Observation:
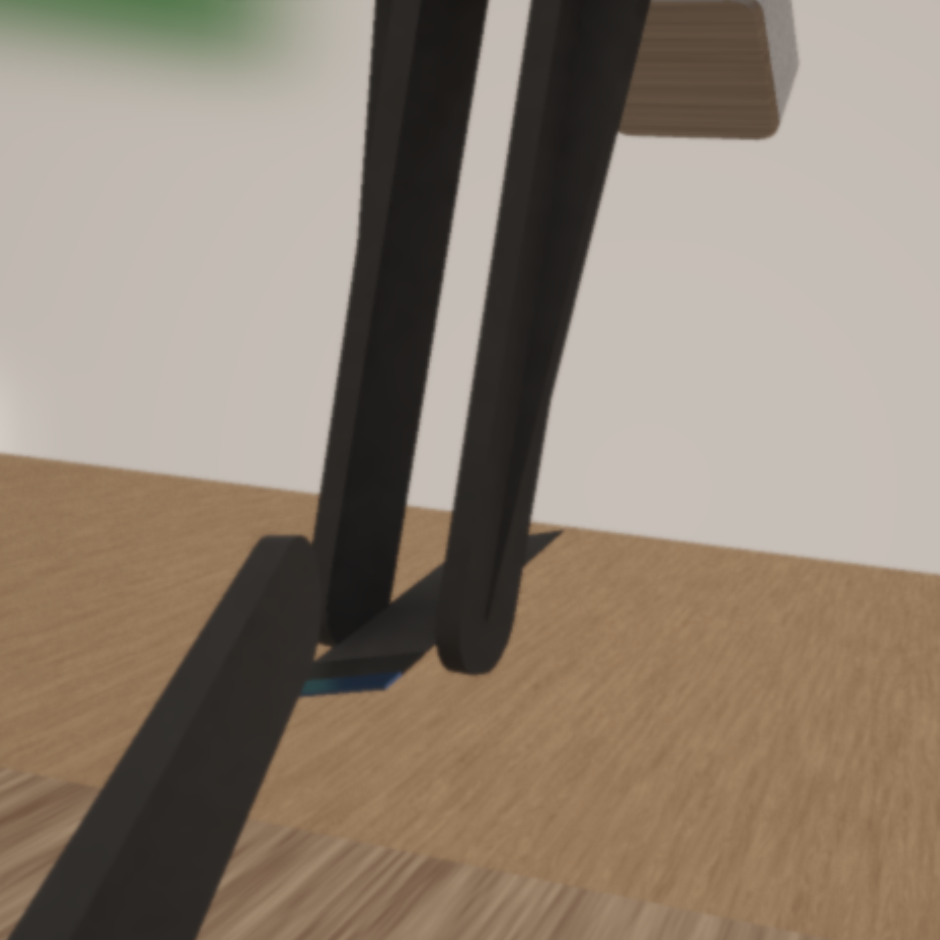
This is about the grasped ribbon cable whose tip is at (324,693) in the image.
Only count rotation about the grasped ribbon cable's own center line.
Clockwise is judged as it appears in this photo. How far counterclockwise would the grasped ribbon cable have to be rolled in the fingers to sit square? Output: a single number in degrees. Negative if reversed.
-16
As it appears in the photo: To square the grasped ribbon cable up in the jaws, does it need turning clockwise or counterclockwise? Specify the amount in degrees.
clockwise, 16 degrees
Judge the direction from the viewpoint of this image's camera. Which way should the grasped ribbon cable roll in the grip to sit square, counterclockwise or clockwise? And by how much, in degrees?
clockwise, 16 degrees
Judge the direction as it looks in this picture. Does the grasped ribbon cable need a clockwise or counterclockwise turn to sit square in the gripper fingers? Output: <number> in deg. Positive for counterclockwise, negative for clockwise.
-16
